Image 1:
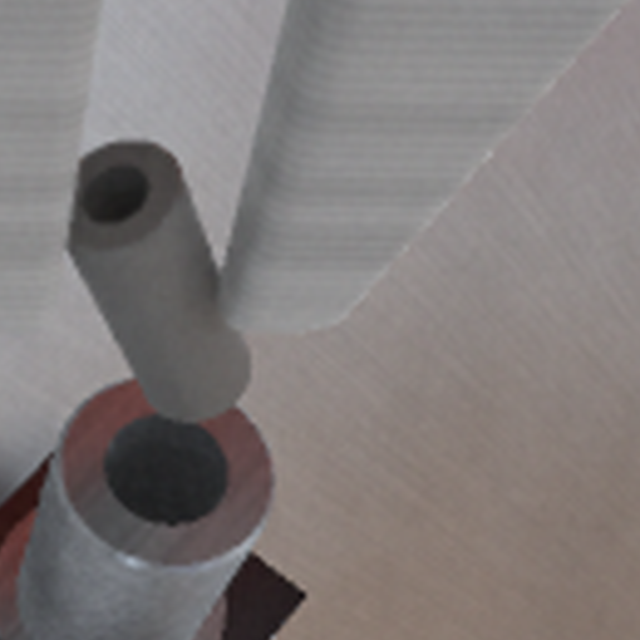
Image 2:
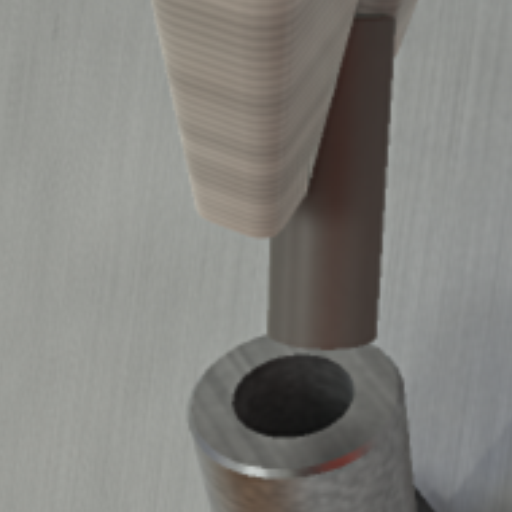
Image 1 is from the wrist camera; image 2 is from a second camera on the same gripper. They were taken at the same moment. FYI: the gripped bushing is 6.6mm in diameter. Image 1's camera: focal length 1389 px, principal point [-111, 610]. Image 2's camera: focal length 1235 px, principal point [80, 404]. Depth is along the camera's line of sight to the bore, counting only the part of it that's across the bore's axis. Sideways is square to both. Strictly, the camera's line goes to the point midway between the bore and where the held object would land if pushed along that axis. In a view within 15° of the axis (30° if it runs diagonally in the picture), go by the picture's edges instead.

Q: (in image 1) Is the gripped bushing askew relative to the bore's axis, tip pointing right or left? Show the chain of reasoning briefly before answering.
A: Tip at [196, 372]
10 mm back along its center line: [156, 285]
If it were straight, that would be at [240, 273]
The difference has a component of 71.9 px left
At about 18.85 px/mm, that's 71.9 / 18.85 = 3.8 mm
Its back end leans asin(3.8 / 10) = 22° that way, so its tip points right
=> right
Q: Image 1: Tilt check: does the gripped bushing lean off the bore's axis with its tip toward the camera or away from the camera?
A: away
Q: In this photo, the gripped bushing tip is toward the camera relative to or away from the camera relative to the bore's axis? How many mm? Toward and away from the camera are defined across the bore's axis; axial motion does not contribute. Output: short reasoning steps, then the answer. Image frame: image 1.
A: Image 1: tip at [196, 372], bore at [166, 468]
Image 2: tip at [321, 333], bore at [292, 394]
Let g be the gap along the axis, d the offset away from image 1's camera, and s the offset to the right in image 1
s ≈ -0.7 mm
In image 1 it looks 5.9 mm out along the axis: 0.51 g + 0.86 d + 0.01 s = 5.9
In image 2 it looks 3.3 mm out along the axis: 0.74 g - 0.56 d - 0.38 s = 3.3
Solving: g = 6.4 mm, d = 3.1 mm
=> away, 3.1 mm
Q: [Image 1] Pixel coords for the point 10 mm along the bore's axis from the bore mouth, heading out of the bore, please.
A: [204, 386]
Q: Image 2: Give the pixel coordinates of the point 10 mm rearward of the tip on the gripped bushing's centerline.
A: [329, 167]
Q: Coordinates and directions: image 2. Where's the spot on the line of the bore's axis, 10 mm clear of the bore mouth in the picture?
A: [270, 274]
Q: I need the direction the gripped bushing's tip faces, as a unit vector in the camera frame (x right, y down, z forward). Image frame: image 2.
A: [0.02, 0.94, 0.34]
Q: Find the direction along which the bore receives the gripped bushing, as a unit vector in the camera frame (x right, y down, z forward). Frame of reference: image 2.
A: [0.24, 0.72, 0.65]
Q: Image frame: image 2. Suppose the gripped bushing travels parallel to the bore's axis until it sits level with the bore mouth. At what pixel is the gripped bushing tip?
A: [333, 410]
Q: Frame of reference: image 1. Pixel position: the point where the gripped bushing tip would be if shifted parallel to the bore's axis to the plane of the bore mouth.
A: [173, 426]
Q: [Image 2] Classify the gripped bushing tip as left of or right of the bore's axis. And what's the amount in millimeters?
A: right, 2.4 mm
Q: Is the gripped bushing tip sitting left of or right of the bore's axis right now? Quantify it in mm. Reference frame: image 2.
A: right, 2.4 mm
